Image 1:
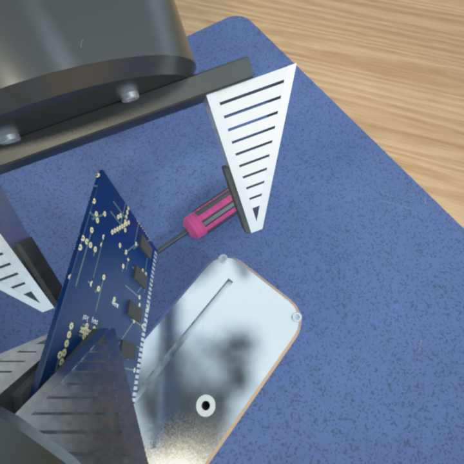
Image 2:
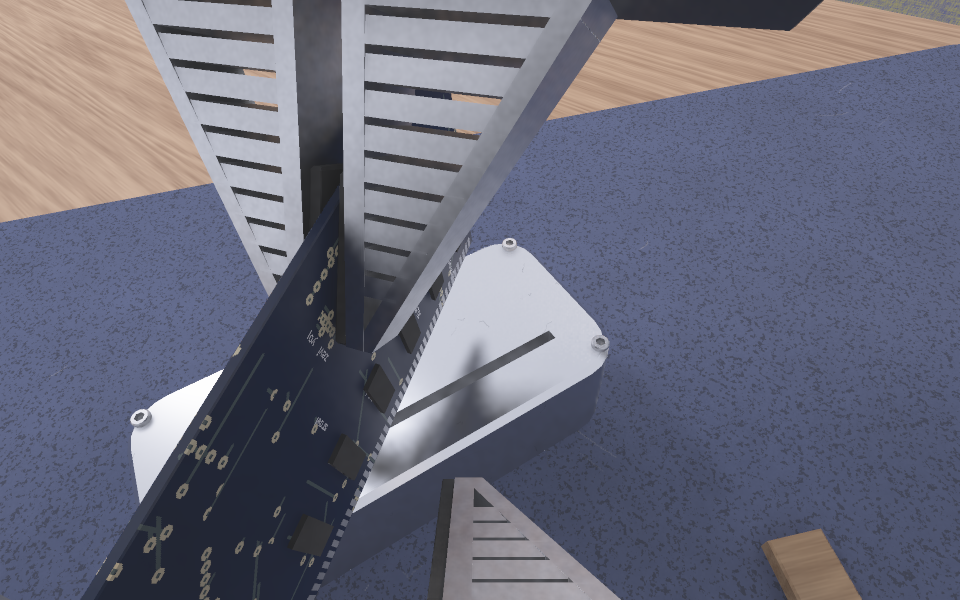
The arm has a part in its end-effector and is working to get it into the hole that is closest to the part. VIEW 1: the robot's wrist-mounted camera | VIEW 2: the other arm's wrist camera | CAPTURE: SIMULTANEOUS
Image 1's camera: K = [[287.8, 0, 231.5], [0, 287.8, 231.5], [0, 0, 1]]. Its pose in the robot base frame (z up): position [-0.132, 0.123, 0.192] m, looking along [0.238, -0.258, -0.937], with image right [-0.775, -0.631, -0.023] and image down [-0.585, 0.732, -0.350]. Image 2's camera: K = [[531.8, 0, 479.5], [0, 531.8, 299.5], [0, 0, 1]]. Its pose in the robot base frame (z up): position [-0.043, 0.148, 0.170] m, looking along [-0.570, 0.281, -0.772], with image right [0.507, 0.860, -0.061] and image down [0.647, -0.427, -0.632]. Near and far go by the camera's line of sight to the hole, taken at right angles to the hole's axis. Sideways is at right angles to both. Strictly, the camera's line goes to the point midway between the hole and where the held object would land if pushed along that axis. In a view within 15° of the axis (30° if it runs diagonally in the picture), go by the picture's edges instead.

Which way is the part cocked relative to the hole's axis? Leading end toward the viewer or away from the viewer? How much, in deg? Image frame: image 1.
Toward, 0.6°

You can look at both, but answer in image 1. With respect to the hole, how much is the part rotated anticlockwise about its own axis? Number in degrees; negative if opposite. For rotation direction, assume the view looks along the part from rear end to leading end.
39.2

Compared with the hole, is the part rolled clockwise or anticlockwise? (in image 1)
Anticlockwise

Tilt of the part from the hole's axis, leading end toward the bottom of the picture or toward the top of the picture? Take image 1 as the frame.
Down

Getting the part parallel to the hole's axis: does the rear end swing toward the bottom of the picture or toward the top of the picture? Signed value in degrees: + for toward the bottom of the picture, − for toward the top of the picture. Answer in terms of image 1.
9.4

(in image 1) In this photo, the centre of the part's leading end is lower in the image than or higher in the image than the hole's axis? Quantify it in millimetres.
Higher, 4.7 mm

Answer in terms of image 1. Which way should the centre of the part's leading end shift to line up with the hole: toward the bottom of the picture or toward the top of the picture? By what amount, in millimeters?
Down, 4.7 mm

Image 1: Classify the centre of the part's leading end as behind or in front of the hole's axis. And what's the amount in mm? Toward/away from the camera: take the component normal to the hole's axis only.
Behind, 4.9 mm

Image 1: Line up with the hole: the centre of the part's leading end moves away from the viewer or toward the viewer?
Toward
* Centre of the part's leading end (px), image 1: (140, 357)
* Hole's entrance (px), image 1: (162, 363)
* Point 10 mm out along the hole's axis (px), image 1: (156, 365)
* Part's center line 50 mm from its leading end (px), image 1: (74, 336)
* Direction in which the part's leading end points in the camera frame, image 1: [0.07, 0.49, 0.87]
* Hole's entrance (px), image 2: (390, 421)
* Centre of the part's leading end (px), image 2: (393, 410)
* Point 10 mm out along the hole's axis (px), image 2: (382, 402)
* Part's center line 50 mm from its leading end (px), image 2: (320, 300)
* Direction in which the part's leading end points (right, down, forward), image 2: [0.07, 0.50, 0.86]
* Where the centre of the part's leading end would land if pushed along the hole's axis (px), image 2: (405, 440)
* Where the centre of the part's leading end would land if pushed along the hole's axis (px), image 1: (150, 355)
